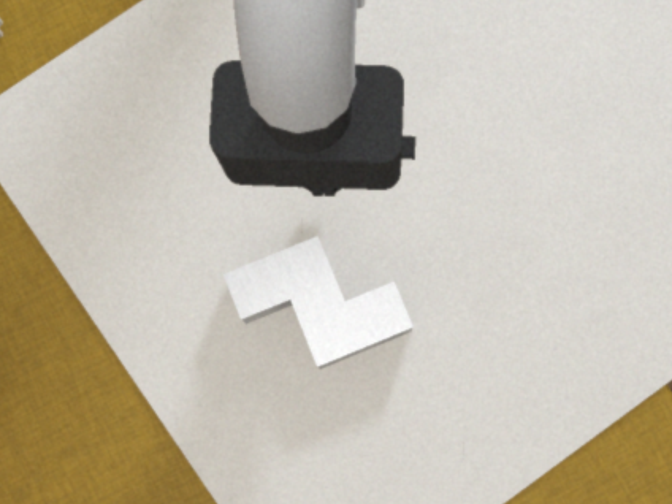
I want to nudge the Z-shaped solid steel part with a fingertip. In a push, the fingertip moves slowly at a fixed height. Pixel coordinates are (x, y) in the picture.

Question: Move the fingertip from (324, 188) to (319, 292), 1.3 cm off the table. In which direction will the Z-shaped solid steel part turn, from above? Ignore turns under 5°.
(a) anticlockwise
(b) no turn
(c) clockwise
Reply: b
